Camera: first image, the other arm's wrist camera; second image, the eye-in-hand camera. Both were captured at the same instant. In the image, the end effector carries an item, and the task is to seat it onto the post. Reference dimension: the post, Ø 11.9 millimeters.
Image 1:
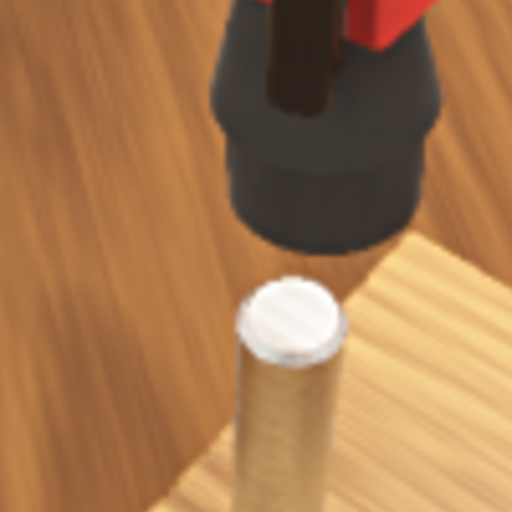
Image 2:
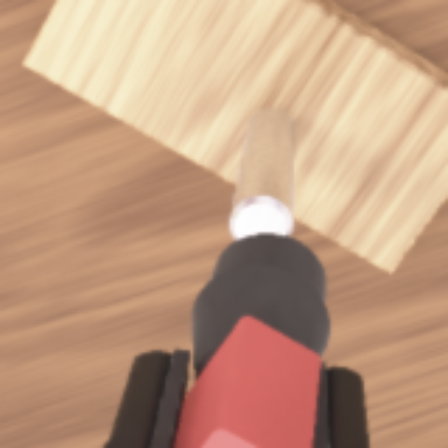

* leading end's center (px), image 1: (324, 187)
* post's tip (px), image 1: (293, 314)
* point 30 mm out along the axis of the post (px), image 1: (307, 120)
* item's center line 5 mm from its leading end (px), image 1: (325, 148)
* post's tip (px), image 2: (260, 227)
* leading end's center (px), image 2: (269, 281)
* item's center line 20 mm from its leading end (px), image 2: (253, 360)
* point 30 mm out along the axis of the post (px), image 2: (251, 314)
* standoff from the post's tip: 23.8 mm
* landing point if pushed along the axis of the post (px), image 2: (274, 217)
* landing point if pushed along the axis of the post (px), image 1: (311, 336)
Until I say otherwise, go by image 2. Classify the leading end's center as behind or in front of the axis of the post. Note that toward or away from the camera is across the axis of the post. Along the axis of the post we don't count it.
in front
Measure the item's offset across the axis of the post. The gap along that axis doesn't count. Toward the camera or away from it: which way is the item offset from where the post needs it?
Toward
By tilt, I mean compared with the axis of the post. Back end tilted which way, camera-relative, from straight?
Away from the camera.
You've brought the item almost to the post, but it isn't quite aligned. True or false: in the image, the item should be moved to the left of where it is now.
True
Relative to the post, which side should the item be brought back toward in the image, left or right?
Left
